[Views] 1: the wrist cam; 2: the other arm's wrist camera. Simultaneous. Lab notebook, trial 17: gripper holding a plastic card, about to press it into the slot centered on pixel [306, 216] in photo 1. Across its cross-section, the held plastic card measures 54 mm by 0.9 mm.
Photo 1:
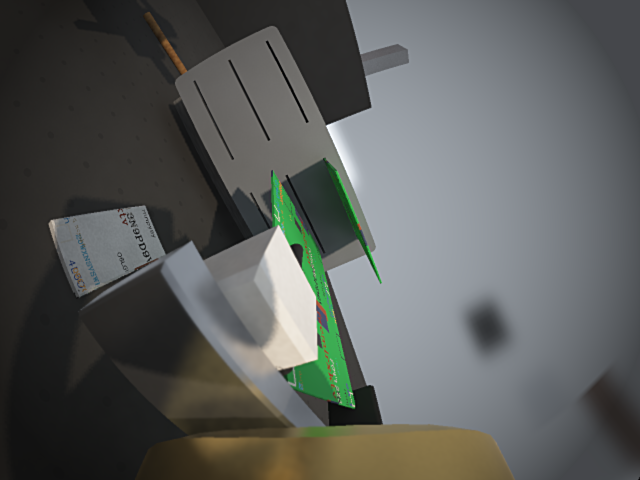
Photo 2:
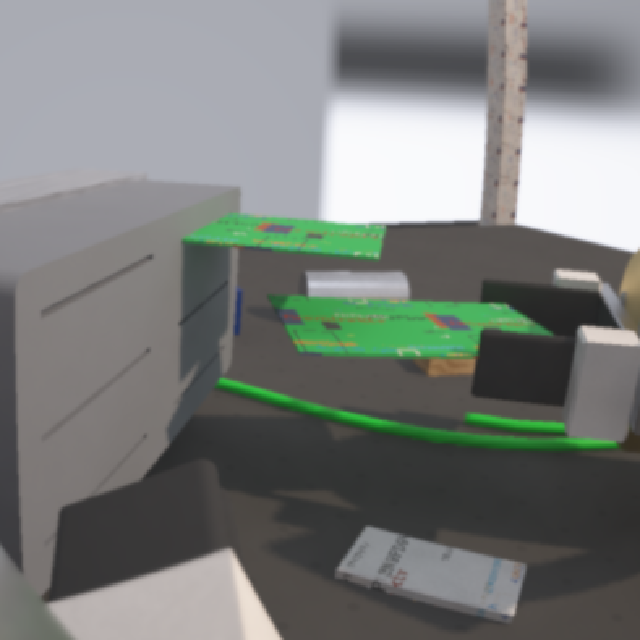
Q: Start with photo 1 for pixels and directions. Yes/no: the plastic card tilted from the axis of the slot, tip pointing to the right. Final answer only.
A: no

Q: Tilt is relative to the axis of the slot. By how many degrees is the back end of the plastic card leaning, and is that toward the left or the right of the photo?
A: 7°, toward the right.

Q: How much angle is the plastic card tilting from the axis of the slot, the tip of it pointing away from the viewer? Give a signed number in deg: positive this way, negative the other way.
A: -19

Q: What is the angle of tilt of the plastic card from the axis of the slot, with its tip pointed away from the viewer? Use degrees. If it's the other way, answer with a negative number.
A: -19

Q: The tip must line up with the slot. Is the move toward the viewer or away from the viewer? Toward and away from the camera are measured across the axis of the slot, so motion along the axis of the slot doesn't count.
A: away

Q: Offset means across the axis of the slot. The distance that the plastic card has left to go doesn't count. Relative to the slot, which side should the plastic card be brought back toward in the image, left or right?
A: Right

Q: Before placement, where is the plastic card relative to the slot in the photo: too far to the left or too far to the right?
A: It's too far to the left.

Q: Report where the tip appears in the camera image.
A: (297, 213)

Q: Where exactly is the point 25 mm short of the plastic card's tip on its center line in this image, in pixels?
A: (304, 249)

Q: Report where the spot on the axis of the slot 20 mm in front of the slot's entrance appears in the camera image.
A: (307, 228)

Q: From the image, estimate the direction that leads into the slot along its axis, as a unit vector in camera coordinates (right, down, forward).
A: [-0.03, -0.38, 0.92]

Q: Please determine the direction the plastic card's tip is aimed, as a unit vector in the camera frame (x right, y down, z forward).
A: [-0.14, -0.66, 0.74]

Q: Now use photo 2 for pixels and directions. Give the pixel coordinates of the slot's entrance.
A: (206, 301)

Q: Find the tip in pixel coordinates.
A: (280, 320)

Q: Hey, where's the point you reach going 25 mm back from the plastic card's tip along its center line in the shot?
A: (364, 324)

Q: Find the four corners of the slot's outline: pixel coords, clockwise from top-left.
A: (179, 321), (227, 280), (227, 284), (179, 327)

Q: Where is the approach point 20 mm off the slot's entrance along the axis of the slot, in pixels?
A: (269, 308)

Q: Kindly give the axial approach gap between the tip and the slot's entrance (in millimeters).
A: 25.4

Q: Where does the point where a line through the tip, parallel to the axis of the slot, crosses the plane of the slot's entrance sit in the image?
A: (196, 310)

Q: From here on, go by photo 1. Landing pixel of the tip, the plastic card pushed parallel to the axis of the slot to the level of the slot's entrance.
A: (298, 200)
